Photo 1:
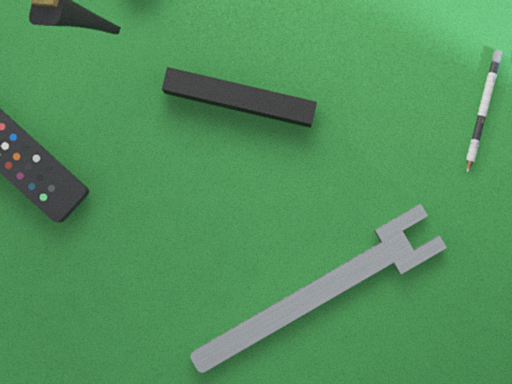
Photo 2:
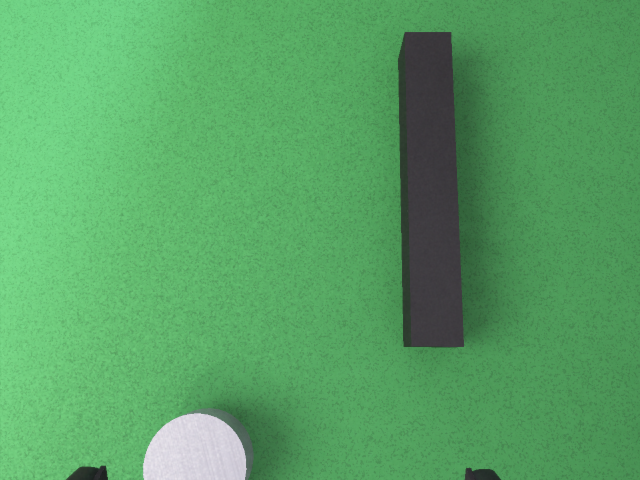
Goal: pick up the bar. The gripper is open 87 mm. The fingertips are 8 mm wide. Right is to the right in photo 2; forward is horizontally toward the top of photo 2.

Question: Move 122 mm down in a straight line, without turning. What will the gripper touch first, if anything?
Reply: The steel cylinder
